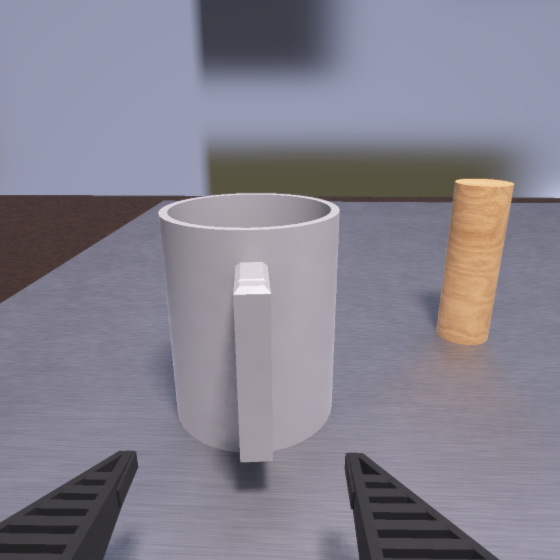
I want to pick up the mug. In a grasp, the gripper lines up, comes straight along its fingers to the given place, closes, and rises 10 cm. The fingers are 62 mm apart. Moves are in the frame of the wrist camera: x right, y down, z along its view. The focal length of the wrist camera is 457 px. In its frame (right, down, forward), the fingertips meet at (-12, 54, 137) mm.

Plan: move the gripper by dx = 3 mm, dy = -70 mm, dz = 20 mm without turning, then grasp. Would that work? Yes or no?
No

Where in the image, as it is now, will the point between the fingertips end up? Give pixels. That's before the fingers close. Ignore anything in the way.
(254, 231)

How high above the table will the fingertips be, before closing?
102 mm
